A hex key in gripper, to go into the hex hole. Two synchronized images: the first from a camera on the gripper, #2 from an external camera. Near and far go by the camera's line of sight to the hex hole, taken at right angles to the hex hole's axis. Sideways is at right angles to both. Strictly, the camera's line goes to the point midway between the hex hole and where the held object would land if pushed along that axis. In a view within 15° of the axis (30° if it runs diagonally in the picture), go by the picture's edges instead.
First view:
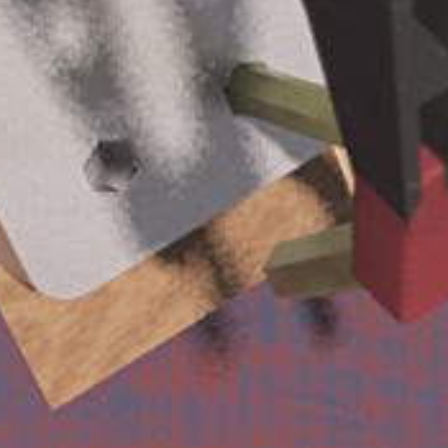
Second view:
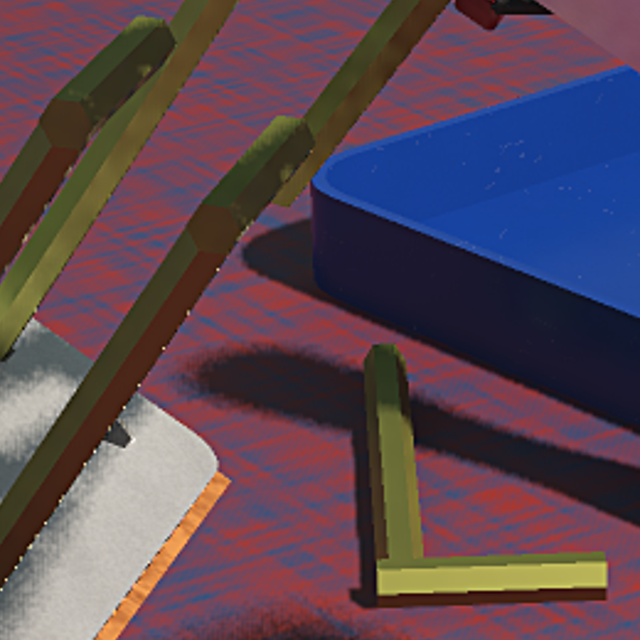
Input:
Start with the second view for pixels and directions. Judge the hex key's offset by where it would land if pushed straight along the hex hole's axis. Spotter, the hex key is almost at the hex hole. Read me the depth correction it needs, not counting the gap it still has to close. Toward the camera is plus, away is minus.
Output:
+3 mm
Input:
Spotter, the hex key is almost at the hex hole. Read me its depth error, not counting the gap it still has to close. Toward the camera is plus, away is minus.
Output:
-3 mm
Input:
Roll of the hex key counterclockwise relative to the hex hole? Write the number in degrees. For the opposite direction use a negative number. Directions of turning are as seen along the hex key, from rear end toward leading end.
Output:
-1.8
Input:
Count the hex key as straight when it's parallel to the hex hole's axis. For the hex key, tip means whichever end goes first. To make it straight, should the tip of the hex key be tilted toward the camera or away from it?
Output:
The tip should be tilted 21.2° toward the camera.
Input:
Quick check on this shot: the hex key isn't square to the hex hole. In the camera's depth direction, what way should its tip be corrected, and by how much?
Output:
Toward the camera, 21.2°
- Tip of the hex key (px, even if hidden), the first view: (291, 270)
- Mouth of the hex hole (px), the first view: (113, 168)
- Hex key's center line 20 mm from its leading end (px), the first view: (345, 259)
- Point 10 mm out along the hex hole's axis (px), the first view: (145, 183)
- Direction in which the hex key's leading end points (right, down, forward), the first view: [-0.37, 0.05, 0.93]
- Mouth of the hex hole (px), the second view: (111, 428)
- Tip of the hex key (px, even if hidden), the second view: (276, 189)
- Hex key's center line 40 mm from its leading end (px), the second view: (400, 27)
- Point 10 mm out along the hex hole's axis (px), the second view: (145, 379)
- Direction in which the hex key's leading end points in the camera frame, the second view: [-0.43, 0.49, 0.76]
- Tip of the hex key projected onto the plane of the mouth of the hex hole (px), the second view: (118, 420)
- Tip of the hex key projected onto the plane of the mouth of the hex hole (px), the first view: (123, 190)
